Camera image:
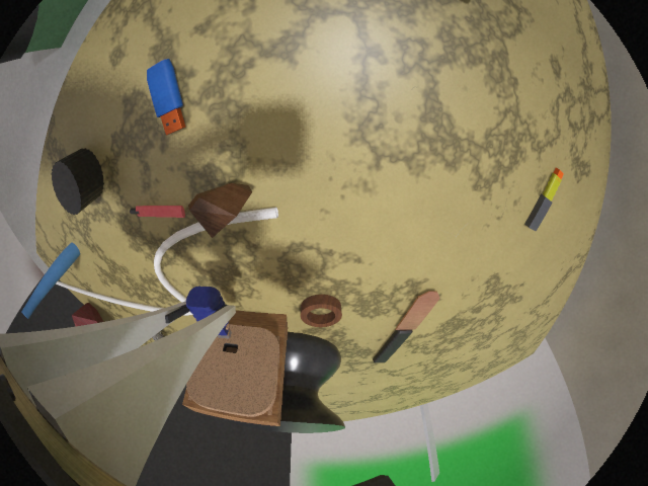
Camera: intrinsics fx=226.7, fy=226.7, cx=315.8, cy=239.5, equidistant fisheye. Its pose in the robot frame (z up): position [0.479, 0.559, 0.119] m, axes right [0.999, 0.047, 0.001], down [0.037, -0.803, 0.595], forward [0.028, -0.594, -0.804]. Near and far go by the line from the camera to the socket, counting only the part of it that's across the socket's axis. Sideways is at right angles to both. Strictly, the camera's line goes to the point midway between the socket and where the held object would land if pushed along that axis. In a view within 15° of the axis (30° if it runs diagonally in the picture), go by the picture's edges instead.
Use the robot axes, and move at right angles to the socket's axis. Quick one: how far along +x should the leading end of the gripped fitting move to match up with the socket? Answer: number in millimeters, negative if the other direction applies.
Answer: 0
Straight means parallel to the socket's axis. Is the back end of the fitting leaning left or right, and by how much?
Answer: Left, 3.2°
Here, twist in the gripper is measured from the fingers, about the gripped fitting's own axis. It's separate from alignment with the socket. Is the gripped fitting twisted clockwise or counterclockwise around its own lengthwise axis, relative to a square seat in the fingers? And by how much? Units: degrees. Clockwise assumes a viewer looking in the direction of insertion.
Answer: Counterclockwise, 2.3°
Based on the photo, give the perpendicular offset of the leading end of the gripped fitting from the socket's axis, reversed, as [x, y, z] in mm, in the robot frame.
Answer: [0.1, 0.0, 2.0]
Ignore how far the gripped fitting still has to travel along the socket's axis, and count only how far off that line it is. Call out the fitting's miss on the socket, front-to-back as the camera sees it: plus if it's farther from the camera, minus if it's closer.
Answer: +2 mm
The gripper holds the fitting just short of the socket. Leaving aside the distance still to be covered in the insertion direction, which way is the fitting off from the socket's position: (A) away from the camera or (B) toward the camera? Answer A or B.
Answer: A
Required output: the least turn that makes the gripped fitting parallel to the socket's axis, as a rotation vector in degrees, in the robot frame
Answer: [-2, 0, -3]
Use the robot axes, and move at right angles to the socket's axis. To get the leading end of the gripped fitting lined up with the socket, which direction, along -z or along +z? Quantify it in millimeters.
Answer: +z, 2 mm
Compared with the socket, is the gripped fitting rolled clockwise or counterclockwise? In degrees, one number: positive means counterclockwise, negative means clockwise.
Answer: +2.3
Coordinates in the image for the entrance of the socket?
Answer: (230, 348)
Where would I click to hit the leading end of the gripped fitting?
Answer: (224, 334)
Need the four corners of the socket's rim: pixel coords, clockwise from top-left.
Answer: (224, 343), (238, 345), (236, 353), (222, 351)
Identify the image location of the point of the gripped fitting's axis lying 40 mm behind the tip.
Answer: (205, 303)
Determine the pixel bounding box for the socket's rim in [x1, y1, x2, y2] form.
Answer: [222, 343, 238, 353]
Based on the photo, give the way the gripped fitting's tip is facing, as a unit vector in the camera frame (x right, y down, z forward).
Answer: [0.00, 0.78, 0.62]
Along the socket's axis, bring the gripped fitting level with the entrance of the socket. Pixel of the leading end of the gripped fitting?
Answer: (230, 345)
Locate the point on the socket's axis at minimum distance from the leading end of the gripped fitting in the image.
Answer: (224, 337)
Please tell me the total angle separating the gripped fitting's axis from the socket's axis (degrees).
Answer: 3.2°
